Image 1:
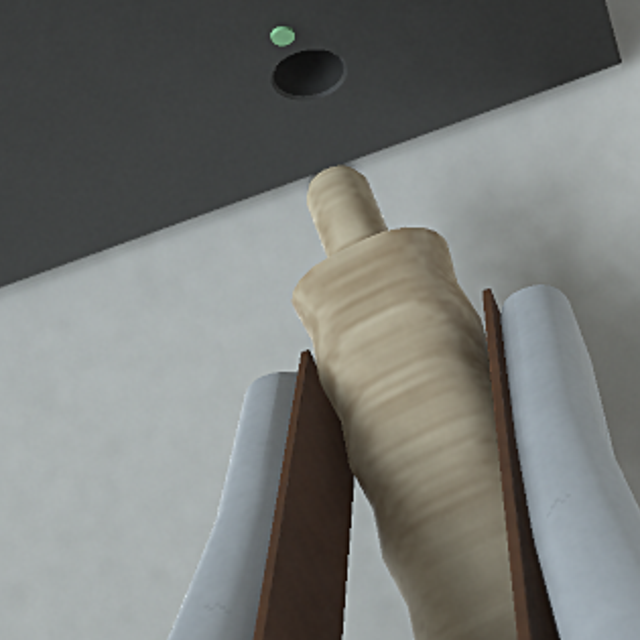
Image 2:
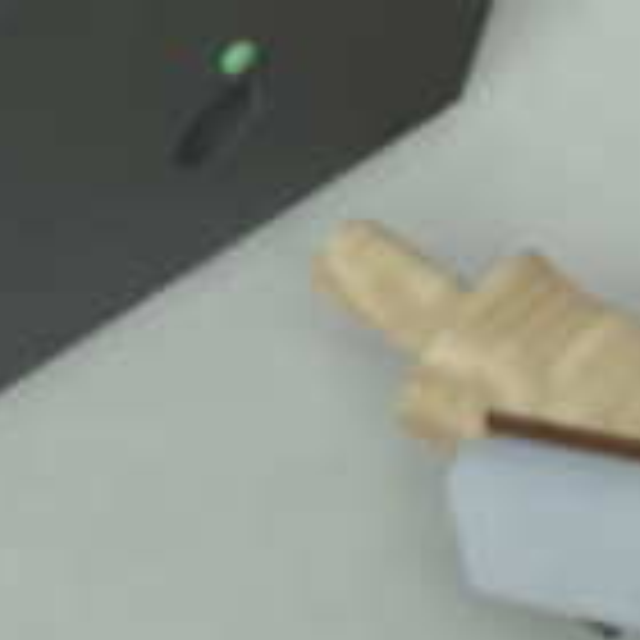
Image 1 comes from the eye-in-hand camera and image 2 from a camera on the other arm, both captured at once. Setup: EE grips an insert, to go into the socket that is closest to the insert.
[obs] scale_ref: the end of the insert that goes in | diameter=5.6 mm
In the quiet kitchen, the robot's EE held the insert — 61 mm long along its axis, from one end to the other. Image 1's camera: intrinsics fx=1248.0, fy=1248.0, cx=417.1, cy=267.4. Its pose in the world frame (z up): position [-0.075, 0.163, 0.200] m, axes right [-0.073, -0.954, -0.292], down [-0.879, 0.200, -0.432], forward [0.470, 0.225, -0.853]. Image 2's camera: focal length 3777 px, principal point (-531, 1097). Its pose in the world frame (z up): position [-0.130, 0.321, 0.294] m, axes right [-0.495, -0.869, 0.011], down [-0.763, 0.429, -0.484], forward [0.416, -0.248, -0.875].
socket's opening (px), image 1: (309, 75)
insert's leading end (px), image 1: (333, 183)
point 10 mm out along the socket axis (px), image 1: (328, 164)
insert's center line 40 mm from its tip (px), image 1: (506, 614)
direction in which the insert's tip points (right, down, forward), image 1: [-0.34, -0.79, 0.52]
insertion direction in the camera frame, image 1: [-0.21, -0.84, 0.50]
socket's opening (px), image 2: (217, 127)
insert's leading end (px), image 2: (334, 249)
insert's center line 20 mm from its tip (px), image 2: (595, 425)
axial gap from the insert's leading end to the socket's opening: 11.1 mm
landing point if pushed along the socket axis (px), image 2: (212, 142)
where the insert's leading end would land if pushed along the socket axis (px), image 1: (312, 83)

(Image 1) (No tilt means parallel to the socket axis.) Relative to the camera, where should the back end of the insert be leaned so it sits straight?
Away from the camera

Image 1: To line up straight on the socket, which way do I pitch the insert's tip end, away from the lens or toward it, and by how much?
Toward the lens, 2°

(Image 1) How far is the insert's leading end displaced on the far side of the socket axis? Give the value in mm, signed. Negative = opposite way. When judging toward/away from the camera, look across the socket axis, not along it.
1.2

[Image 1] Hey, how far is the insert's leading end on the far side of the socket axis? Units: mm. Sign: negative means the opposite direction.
1.2

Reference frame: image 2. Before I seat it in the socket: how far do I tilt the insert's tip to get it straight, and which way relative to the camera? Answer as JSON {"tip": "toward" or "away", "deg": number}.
{"tip": "away", "deg": 5}
